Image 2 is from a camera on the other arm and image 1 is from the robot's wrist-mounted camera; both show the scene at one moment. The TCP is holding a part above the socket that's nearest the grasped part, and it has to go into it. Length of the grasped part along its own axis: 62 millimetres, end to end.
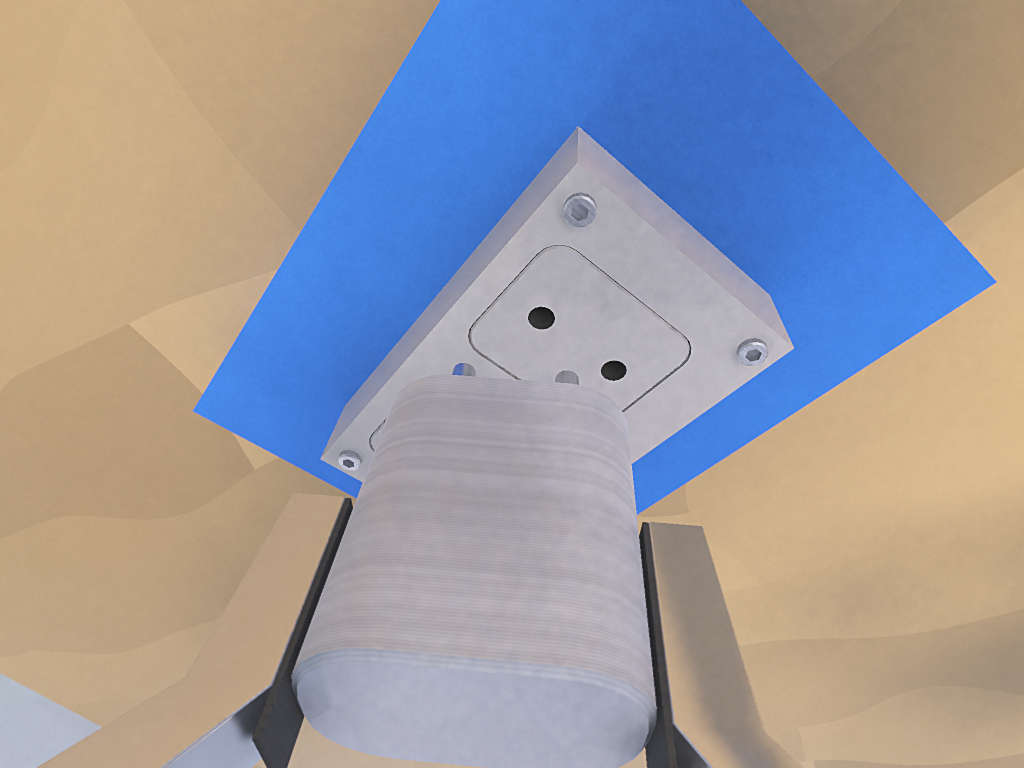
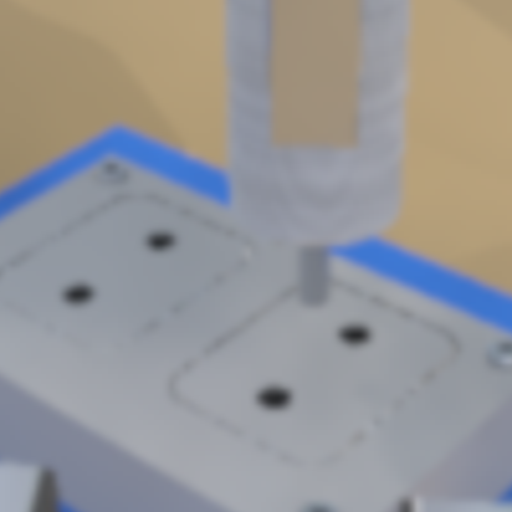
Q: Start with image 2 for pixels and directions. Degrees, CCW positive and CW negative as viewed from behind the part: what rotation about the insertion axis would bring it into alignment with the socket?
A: -36.3°
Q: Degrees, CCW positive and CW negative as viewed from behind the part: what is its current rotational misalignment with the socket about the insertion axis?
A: 36.3°
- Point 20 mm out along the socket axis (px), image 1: (577, 412)
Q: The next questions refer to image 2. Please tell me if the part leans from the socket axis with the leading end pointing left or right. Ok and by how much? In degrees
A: 1.1° left
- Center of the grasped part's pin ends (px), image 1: (515, 374)
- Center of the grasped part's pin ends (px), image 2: (316, 262)
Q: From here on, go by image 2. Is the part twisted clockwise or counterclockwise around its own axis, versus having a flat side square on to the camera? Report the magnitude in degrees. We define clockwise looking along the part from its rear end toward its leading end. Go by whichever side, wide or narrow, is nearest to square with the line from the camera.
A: 1.9° clockwise
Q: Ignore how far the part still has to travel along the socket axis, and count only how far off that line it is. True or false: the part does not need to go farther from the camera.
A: True
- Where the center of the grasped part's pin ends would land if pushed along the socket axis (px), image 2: (316, 318)
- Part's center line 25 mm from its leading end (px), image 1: (503, 472)
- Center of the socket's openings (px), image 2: (315, 365)
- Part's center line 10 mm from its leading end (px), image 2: (317, 207)
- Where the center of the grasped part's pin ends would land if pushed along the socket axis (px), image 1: (520, 342)
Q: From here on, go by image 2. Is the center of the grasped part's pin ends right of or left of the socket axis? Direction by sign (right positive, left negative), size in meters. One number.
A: 0.0002
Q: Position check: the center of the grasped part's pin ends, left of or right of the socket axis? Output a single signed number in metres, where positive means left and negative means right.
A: -0.0002
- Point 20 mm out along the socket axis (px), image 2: (314, 255)
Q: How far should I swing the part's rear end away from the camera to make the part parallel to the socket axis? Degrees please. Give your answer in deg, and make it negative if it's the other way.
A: 0.6
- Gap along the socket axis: 0.0105 m
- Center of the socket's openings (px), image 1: (578, 345)
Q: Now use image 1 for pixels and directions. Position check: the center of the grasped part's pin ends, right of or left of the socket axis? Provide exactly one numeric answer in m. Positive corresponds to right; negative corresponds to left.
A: -0.0115
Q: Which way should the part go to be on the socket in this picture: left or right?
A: right
